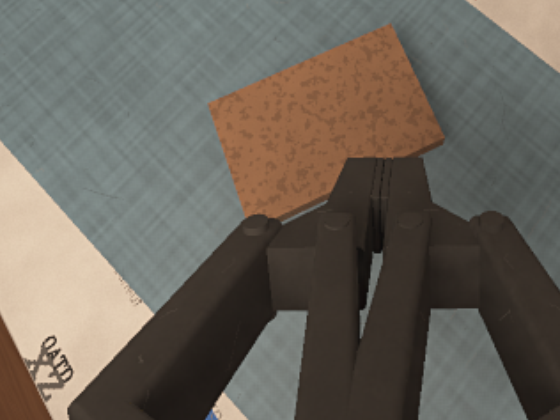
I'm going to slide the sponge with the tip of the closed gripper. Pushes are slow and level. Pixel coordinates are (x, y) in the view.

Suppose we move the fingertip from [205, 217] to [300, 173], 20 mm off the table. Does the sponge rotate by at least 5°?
Yes

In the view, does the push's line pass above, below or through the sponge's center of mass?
Below it

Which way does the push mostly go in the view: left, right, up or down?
right
